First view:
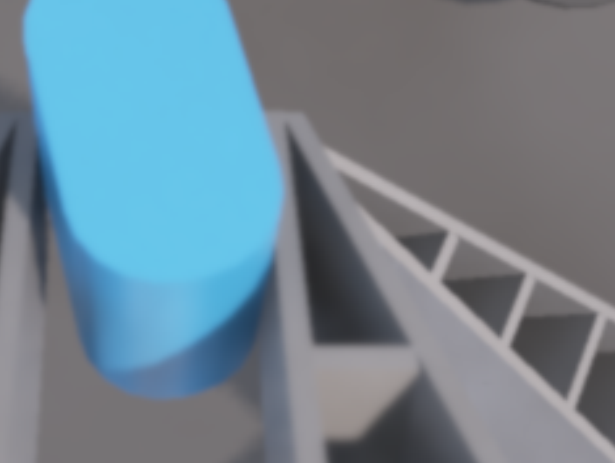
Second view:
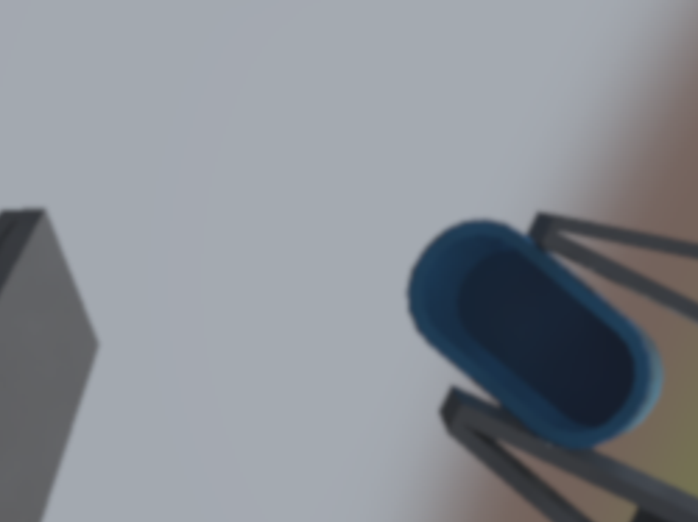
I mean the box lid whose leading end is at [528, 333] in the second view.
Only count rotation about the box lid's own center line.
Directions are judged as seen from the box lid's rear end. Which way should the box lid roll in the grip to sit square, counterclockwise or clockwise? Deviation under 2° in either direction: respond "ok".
Clockwise
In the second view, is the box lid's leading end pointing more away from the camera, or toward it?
Toward
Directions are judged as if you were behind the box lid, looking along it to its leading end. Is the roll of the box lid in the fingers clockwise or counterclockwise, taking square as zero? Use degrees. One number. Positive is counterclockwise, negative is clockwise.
13
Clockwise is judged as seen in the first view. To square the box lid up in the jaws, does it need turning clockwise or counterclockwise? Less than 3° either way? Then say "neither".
Clockwise
